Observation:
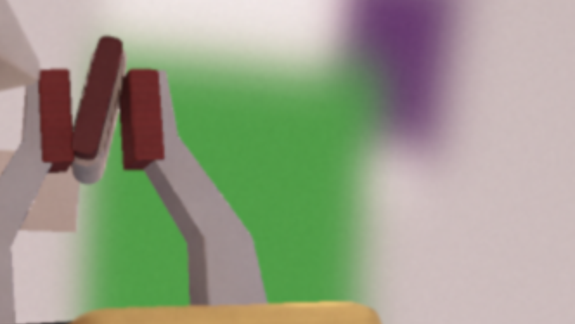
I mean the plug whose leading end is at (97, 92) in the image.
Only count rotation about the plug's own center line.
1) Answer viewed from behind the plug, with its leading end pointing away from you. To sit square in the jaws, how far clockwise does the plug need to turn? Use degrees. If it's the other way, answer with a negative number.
17
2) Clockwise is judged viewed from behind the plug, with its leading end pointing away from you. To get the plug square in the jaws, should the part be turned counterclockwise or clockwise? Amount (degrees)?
Clockwise, 17 deg
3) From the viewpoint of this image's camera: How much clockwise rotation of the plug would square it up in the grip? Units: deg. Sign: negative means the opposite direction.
-17
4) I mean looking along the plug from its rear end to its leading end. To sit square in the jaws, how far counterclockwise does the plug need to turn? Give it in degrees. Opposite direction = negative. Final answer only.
-17
